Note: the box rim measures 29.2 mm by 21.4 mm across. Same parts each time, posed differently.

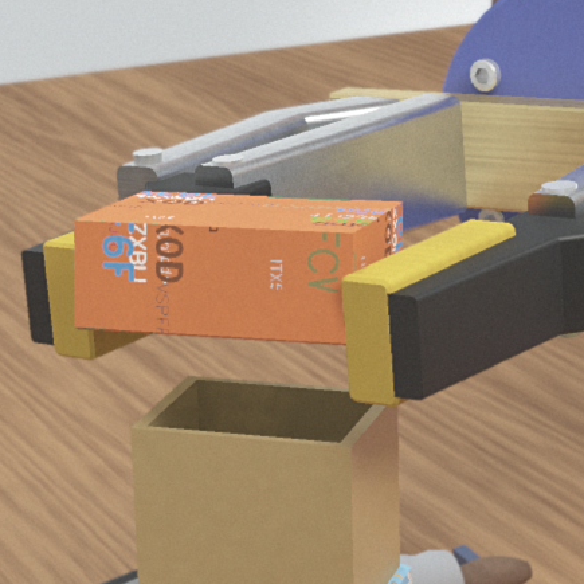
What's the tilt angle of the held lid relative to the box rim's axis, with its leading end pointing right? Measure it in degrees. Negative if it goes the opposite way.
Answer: -2
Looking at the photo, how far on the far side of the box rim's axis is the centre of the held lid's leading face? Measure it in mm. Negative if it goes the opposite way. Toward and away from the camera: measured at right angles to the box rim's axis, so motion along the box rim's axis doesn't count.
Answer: 1.4
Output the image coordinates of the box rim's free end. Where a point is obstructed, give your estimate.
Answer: x=265, y=409
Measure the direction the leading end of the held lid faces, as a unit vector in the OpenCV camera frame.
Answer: [0.01, 0.98, 0.22]

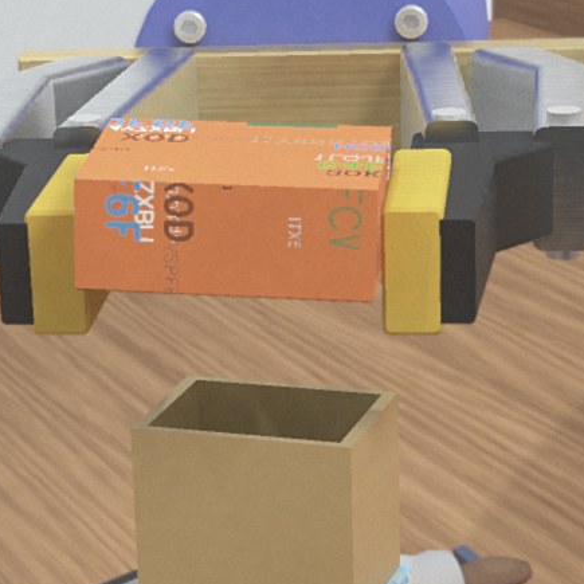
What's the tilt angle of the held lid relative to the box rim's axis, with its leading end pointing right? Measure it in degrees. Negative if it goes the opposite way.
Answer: -2
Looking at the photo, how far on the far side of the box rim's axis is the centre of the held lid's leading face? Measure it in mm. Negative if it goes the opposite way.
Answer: -8.5
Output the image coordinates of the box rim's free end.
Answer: x=265, y=409
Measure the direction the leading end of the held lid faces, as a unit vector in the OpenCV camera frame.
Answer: [0.01, 0.93, 0.36]
